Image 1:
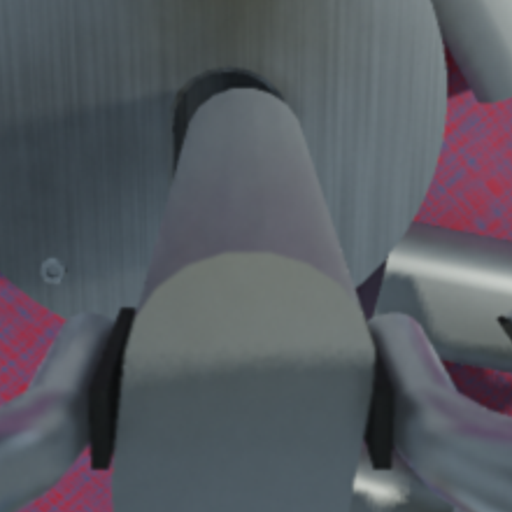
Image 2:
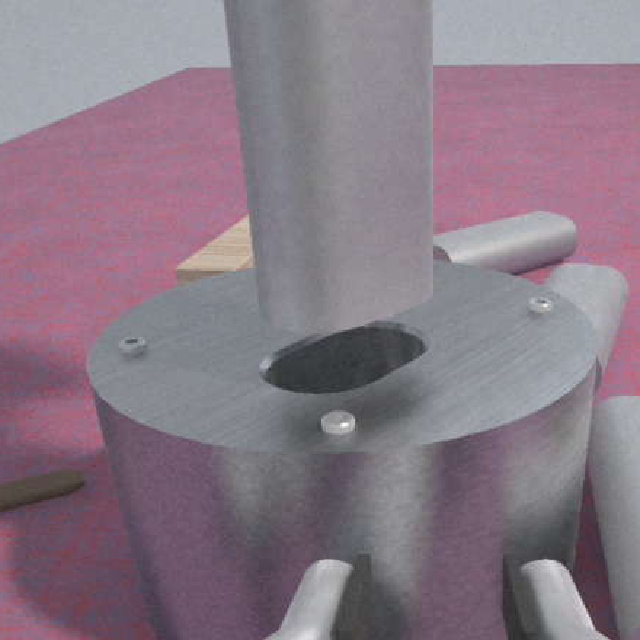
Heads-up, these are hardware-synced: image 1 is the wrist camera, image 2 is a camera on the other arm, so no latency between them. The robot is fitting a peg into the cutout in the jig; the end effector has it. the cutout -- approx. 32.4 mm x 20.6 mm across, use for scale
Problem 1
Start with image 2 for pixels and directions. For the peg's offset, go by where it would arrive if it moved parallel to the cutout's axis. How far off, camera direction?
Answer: 2 mm too close to the camera.
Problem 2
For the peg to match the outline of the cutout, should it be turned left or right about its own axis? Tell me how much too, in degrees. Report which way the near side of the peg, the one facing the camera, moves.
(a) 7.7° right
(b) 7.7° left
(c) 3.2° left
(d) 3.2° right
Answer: a
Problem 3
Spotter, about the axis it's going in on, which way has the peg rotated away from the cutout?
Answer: Clockwise
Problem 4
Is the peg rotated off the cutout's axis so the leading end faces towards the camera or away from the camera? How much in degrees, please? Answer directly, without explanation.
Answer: 0.1° away
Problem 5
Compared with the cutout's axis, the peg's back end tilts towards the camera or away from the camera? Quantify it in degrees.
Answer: 0.1° towards
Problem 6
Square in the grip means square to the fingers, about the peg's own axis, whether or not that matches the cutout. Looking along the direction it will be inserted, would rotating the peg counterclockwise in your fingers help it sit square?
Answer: Yes
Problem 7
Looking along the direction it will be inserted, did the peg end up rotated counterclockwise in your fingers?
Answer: No
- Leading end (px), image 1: (239, 180)
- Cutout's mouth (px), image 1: (229, 160)
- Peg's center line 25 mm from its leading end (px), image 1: (239, 227)
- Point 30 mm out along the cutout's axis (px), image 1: (226, 210)
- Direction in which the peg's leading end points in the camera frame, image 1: [0.01, -0.25, 0.97]
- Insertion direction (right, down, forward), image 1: [0.01, -0.25, 0.97]
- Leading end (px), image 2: (349, 300)
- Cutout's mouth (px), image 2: (348, 353)
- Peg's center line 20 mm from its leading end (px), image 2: (343, 179)
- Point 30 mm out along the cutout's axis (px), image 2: (337, 180)
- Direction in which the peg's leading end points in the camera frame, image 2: [0.00, 0.87, 0.49]
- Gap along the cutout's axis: 11 mm
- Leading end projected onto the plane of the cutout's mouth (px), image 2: (352, 357)
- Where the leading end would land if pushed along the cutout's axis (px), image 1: (239, 165)
